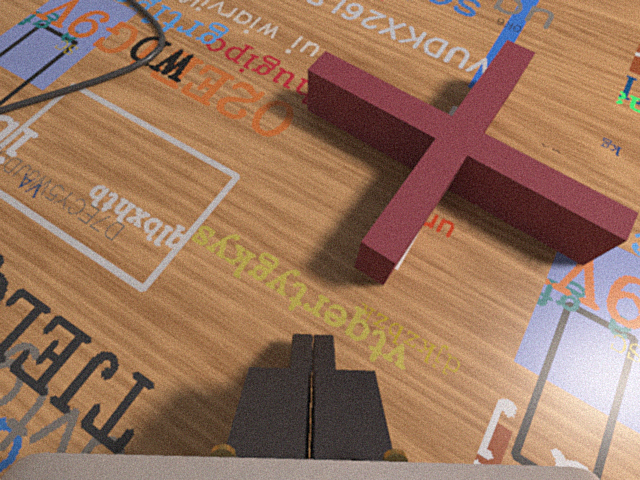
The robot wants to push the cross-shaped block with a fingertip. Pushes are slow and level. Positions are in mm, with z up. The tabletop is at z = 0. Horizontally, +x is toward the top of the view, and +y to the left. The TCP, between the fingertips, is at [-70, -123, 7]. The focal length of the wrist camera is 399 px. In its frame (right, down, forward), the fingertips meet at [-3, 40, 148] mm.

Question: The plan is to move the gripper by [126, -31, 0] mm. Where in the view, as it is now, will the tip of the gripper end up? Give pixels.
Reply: [376, 91]

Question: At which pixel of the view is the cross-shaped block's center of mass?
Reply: [449, 154]

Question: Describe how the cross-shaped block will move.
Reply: It slides, and turns clockwise by about 35° (seen from above).
